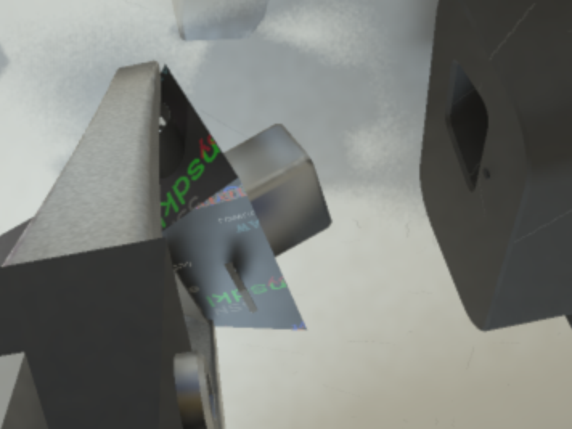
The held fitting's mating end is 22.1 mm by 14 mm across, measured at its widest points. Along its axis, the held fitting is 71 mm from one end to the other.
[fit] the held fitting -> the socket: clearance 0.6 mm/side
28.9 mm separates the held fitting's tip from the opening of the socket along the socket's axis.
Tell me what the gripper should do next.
Swing the held fitting's tail end 17 degrees up in the image and 3 degrees farther from the camera, pivoting on its tip. Twist it 4 degrees clockwise, as seen from its tail end. Move the held fitting 2 mm up in the image and 1 mm closer to the camera. Then slide it straight in.
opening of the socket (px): (464, 123)
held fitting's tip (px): (305, 169)
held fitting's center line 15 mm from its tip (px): (233, 210)
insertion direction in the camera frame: [0.97, -0.22, -0.08]
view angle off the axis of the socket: 74 degrees
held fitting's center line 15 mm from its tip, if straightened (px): (224, 187)
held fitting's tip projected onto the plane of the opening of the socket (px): (465, 134)
